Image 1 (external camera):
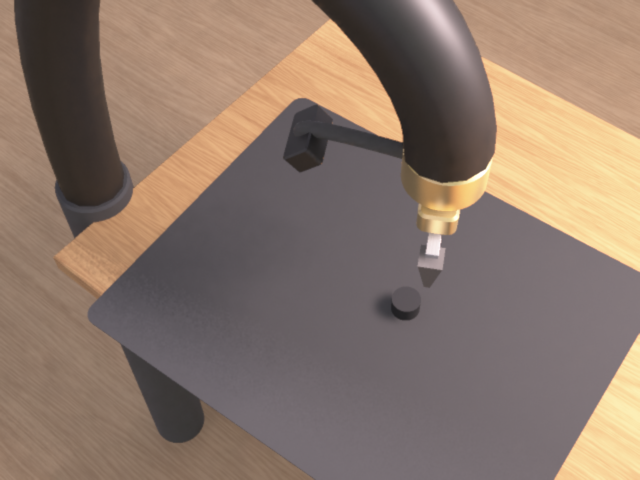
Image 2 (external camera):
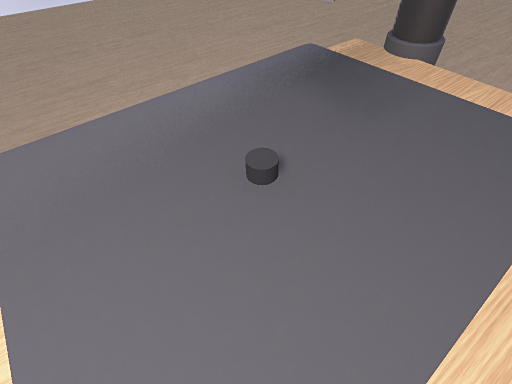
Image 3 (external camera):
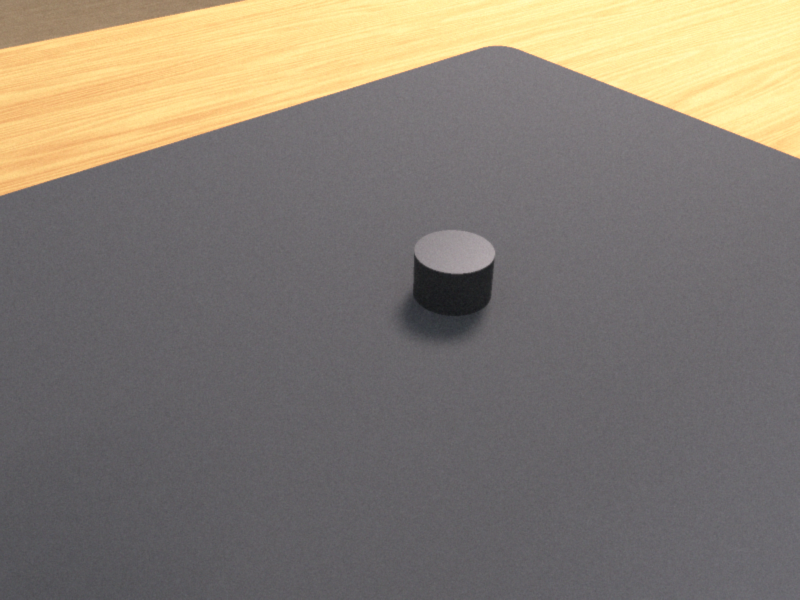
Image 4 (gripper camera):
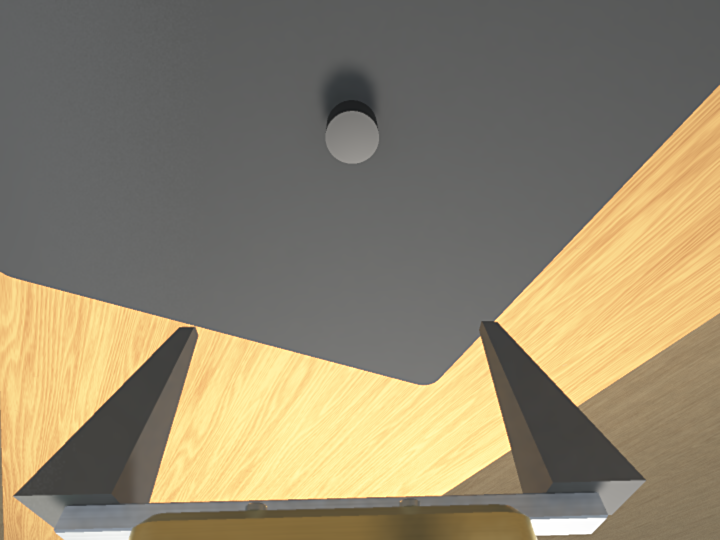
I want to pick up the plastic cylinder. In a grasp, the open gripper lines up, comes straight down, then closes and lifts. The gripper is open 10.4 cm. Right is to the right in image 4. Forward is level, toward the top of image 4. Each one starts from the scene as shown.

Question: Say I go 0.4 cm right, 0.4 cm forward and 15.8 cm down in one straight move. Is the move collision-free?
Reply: No.

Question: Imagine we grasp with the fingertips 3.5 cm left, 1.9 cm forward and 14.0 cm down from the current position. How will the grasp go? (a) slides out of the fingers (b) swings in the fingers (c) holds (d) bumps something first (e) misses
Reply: d

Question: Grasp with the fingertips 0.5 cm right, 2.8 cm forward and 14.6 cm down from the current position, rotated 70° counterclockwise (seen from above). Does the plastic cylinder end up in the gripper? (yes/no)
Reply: yes

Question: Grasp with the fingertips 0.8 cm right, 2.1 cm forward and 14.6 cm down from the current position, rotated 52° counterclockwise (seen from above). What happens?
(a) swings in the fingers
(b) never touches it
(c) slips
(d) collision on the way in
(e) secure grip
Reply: e

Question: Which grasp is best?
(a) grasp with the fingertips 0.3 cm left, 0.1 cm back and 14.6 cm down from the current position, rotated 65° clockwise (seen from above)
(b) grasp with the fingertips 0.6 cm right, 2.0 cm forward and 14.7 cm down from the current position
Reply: (b)

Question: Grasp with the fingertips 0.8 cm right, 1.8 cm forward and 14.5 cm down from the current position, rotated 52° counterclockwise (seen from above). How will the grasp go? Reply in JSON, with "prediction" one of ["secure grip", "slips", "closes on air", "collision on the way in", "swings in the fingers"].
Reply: {"prediction": "secure grip"}

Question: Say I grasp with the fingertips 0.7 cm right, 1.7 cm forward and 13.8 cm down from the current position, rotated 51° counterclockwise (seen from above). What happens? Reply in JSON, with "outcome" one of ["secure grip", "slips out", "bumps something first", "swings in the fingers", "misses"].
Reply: {"outcome": "secure grip"}

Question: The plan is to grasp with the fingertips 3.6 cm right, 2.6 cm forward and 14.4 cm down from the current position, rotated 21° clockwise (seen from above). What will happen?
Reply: A finger catches its edge, and pushes it aside.

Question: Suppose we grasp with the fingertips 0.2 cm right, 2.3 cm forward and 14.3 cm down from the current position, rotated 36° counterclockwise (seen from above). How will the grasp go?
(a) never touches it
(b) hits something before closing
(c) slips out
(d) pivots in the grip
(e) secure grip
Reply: e
